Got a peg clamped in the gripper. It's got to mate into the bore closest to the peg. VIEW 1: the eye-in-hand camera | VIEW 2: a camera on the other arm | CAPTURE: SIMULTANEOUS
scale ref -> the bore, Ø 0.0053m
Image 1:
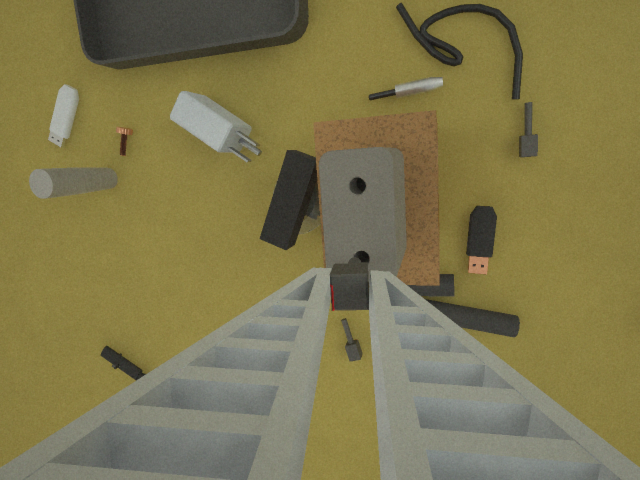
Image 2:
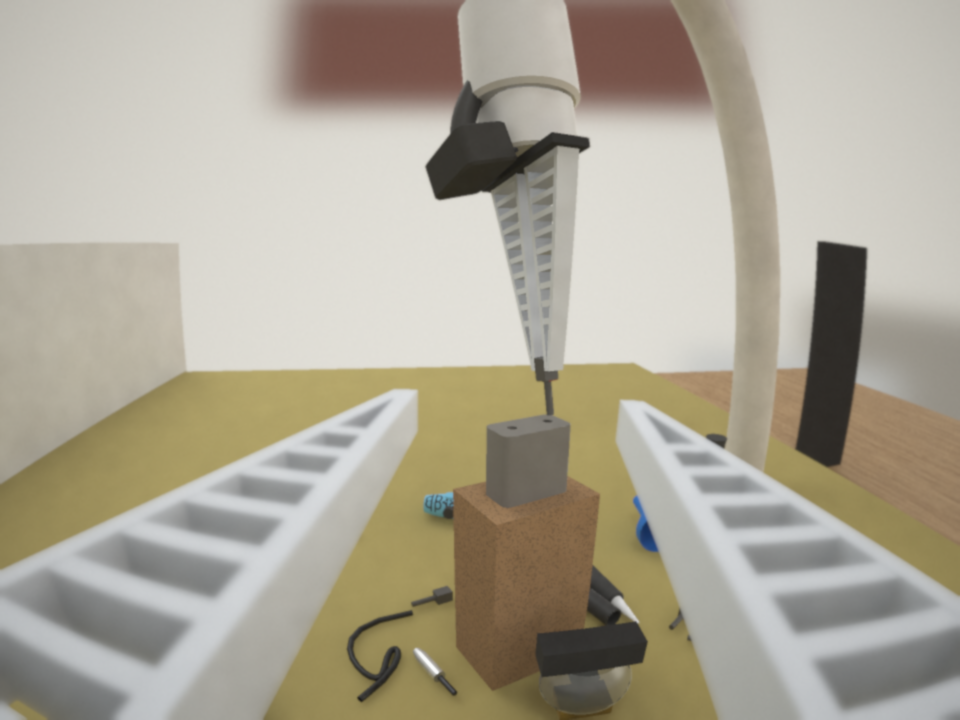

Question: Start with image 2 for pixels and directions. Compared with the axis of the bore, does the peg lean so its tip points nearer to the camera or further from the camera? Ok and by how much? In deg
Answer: nearer, 6 deg

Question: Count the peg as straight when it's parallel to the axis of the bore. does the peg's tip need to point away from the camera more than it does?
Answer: yes
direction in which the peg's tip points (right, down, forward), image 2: [0.11, 0.99, 0.09]
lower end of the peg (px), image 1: (354, 263)
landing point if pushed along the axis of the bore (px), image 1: (357, 260)

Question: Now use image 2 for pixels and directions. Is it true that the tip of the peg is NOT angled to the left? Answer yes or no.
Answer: yes

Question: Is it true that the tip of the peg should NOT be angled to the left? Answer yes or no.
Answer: no
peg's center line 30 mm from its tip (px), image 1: (349, 290)
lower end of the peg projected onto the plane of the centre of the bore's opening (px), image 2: (550, 421)
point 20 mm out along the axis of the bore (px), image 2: (549, 386)
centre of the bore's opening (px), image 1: (361, 258)
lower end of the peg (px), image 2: (550, 414)
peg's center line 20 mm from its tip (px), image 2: (547, 379)
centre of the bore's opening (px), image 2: (547, 420)

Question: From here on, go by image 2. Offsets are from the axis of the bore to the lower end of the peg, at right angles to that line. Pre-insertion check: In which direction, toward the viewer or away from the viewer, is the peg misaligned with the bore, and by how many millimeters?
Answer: Toward the viewer, 0.7 mm

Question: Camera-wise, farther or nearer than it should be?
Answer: Nearer
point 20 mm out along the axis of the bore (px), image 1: (348, 276)

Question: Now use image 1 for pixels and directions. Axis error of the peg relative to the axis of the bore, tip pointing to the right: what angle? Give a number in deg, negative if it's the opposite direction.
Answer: -9

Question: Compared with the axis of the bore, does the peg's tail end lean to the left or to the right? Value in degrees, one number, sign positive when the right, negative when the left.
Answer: 9
